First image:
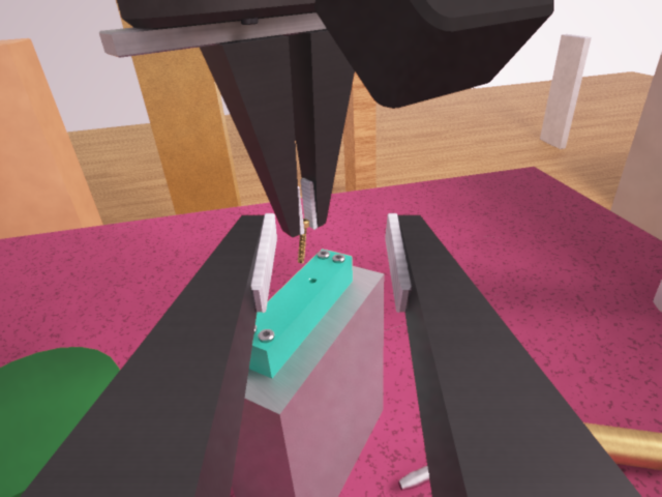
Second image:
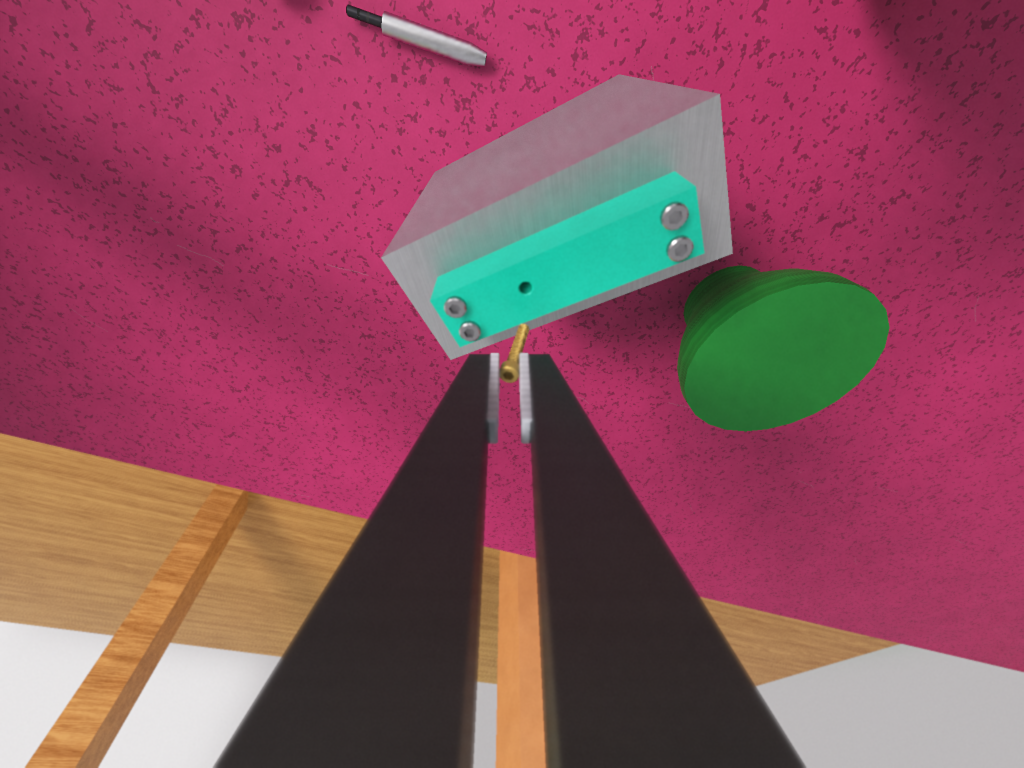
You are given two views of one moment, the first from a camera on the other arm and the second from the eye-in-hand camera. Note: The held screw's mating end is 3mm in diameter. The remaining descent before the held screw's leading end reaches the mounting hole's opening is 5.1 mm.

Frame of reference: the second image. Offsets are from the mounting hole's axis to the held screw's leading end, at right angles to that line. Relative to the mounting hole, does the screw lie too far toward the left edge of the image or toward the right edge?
It lies too far toward the left edge.
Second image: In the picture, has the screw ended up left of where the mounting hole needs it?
Yes
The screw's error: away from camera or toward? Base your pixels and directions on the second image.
Away from the camera.
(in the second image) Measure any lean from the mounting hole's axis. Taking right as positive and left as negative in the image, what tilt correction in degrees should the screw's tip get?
-12°
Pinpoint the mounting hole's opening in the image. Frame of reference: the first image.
(312, 280)
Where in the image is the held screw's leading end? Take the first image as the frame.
(300, 262)
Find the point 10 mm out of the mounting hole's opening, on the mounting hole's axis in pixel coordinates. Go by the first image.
(310, 261)
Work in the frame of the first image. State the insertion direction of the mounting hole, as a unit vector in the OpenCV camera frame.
[0.06, 0.85, 0.53]
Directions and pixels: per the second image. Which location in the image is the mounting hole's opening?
(525, 288)
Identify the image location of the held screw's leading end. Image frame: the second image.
(523, 328)
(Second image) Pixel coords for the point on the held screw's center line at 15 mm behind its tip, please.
(512, 362)
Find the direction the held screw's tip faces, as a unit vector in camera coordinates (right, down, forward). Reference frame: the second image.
[0.20, -0.64, 0.74]
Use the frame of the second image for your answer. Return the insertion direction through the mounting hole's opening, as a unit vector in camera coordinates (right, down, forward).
[0.00, -0.65, 0.76]
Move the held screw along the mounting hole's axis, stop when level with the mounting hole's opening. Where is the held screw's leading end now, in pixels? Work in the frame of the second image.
(523, 318)
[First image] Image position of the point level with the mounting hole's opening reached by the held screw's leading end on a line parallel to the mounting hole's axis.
(301, 271)
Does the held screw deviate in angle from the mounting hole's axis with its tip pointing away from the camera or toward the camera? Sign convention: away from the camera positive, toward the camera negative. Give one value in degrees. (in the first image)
-6
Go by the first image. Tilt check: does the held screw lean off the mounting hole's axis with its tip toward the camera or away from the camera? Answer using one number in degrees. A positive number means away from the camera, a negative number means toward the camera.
-6
